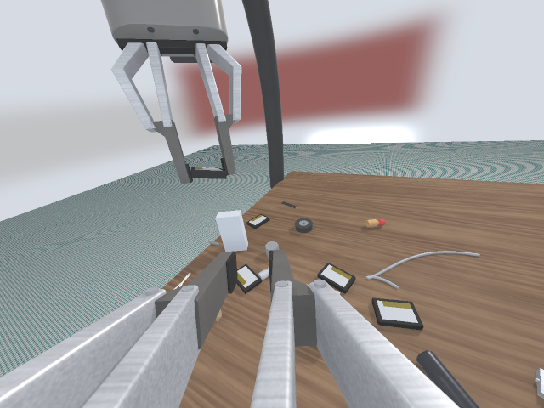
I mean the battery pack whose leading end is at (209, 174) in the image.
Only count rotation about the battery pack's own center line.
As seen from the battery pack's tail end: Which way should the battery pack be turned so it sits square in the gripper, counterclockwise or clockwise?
clockwise
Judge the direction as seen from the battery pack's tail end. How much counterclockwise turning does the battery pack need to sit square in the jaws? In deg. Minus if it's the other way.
-13
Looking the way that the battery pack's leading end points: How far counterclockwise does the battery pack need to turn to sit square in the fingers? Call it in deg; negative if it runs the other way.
-13
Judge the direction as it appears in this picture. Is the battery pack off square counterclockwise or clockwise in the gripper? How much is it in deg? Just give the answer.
clockwise, 13°
